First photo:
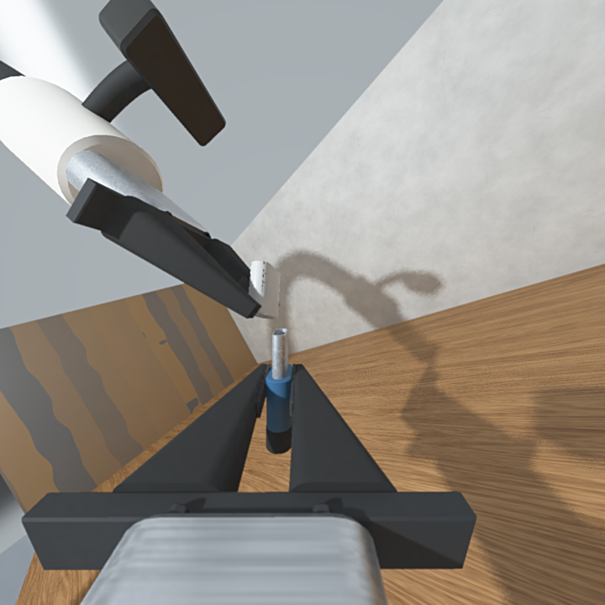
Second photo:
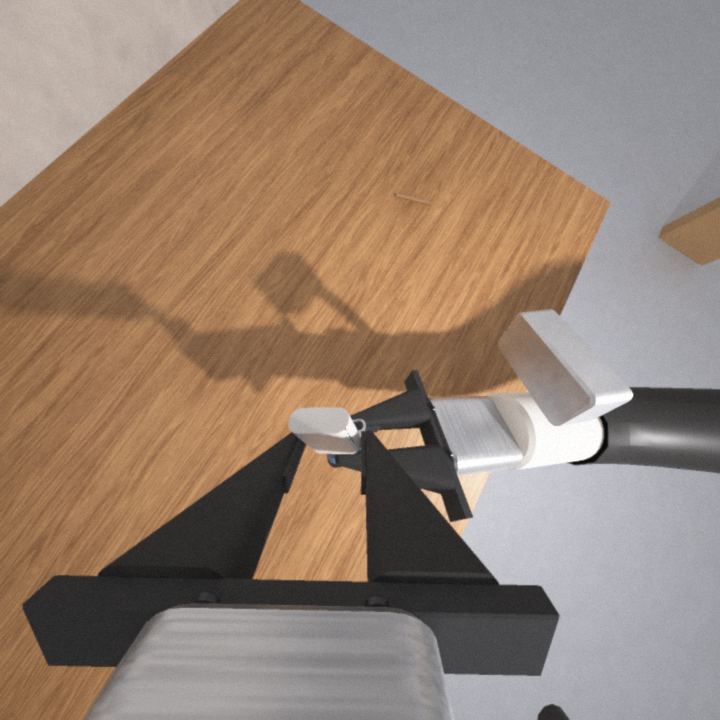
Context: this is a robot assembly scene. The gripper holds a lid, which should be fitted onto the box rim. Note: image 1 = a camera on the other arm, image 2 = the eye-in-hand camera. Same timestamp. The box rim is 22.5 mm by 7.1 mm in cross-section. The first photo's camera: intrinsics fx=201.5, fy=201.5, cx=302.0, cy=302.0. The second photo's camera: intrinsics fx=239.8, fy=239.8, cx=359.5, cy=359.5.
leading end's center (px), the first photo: (263, 316)
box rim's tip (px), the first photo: (280, 331)
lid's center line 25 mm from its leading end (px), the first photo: (266, 276)
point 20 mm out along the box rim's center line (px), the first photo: (280, 296)
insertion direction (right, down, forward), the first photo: [0.00, 1.00, 0.03]
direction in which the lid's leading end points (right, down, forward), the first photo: [-0.03, 0.98, -0.19]
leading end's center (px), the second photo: (336, 442)
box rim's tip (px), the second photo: (346, 426)
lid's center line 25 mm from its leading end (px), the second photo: (321, 424)
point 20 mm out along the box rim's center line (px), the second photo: (346, 411)
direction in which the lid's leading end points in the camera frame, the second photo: [0.18, 0.59, 0.79]
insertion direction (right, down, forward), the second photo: [-0.04, 0.61, 0.79]
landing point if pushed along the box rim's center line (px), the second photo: (336, 447)
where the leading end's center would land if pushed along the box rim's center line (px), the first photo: (263, 329)
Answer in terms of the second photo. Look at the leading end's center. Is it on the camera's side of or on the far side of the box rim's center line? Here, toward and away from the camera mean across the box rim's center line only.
camera's side
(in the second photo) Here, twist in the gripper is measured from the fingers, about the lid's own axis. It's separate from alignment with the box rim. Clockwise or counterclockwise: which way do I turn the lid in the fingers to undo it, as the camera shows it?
counterclockwise
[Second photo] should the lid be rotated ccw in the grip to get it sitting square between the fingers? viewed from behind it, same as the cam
yes
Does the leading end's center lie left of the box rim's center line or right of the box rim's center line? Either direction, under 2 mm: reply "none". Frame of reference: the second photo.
left
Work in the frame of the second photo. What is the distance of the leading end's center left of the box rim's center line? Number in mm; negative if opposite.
5.9
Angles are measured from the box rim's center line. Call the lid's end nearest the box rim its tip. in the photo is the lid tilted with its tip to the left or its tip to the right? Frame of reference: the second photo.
right
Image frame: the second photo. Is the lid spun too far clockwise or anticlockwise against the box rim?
clockwise
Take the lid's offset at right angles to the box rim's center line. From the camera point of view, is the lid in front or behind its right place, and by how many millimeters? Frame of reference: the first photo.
Behind, 8.3 mm
